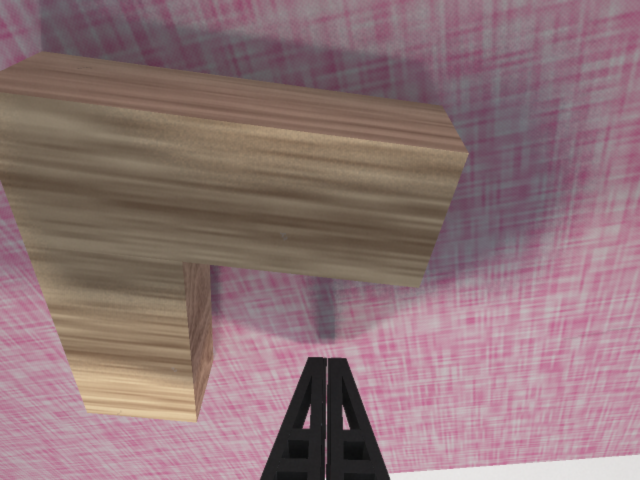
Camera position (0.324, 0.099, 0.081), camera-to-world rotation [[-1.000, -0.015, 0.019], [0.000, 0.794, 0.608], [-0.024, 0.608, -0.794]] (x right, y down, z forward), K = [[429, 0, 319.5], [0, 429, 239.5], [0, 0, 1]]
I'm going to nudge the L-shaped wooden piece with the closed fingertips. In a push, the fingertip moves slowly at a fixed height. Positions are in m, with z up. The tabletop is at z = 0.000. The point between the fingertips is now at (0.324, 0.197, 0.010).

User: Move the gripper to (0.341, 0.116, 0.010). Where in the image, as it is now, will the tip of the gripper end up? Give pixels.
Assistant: (221, 48)

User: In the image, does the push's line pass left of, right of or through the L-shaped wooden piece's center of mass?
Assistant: Right of it

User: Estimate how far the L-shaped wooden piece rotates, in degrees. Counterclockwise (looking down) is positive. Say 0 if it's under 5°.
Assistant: 37

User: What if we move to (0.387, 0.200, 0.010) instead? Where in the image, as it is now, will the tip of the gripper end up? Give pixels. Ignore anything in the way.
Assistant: (98, 371)

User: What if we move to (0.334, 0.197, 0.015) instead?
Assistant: (286, 383)

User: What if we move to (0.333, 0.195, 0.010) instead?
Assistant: (290, 364)

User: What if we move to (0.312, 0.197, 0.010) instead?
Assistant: (368, 369)
